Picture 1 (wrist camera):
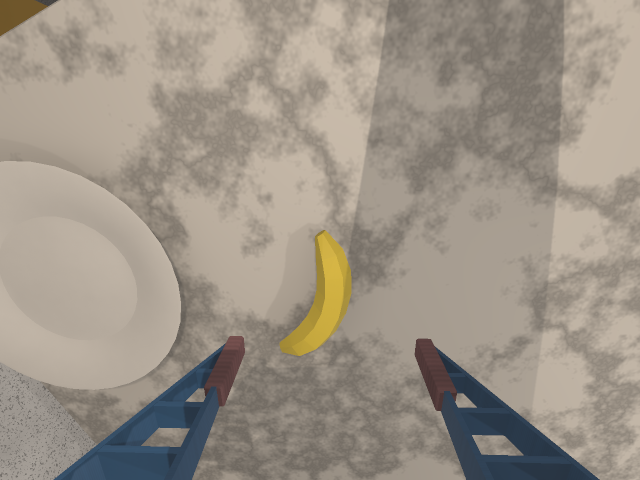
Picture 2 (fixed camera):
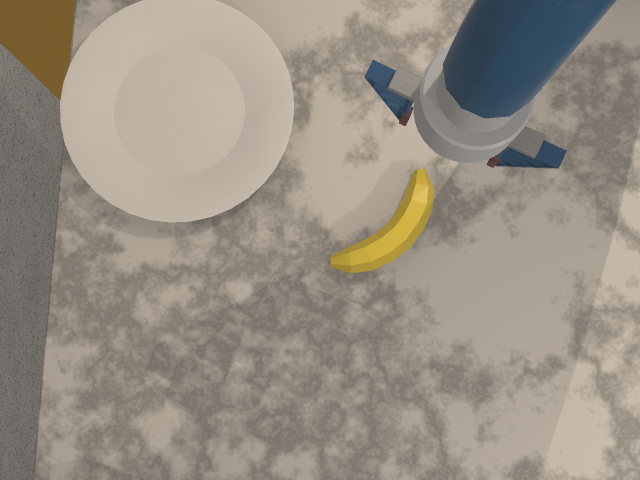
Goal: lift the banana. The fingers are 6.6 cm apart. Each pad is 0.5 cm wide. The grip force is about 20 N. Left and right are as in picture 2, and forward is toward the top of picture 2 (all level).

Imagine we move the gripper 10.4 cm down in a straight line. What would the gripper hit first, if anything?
Nothing
